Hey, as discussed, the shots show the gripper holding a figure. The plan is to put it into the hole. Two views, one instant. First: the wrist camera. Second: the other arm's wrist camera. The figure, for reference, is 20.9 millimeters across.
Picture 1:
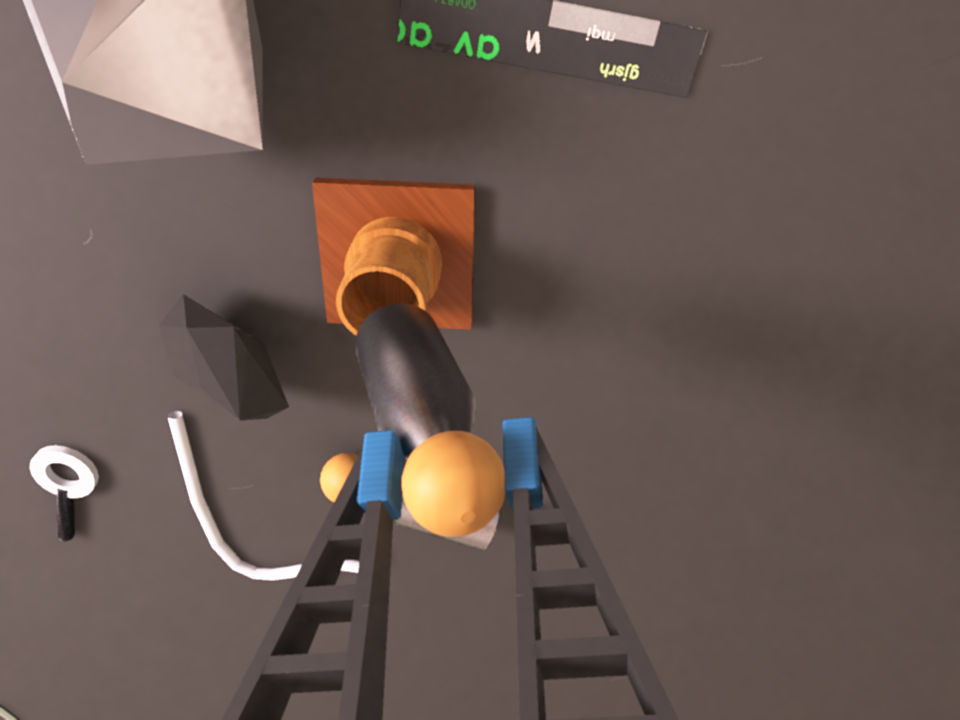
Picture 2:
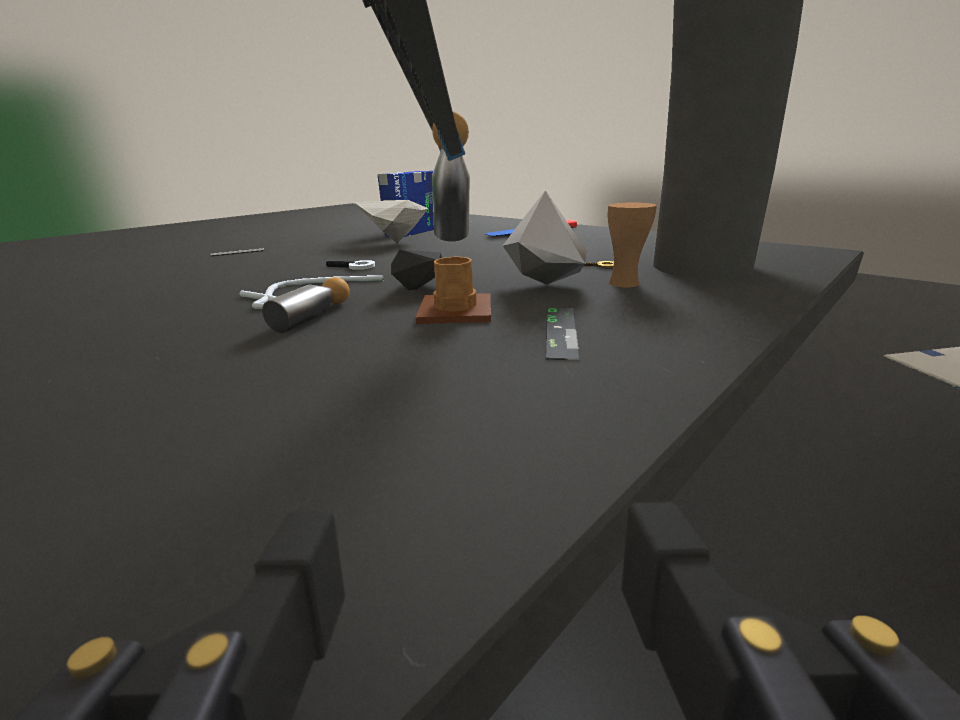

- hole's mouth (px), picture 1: [380, 306]
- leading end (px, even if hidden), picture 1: [397, 341]
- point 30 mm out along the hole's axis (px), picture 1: [359, 368]
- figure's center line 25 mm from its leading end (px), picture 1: [418, 392]
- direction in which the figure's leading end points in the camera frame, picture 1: [-0.29, -0.47, 0.83]
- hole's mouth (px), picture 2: [452, 260]
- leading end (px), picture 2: [451, 233]
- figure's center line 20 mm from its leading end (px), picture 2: [451, 201]
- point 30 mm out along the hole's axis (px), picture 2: [449, 211]
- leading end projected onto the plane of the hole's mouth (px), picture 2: [453, 263]
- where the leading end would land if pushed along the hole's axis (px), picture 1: [407, 305]
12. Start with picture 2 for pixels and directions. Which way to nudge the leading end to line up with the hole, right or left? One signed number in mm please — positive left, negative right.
0
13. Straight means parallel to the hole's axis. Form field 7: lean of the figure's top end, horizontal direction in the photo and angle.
Right, 3°
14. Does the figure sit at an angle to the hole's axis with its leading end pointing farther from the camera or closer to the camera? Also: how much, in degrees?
19° farther
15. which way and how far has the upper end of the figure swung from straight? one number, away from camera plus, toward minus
-19°
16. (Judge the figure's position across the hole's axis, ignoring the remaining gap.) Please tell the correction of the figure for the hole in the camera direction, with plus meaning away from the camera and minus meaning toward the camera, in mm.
+7 mm
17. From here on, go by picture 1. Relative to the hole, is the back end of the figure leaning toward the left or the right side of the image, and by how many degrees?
Toward the right side, 17 degrees
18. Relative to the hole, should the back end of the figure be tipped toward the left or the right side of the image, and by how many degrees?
Toward the left side, 17 degrees
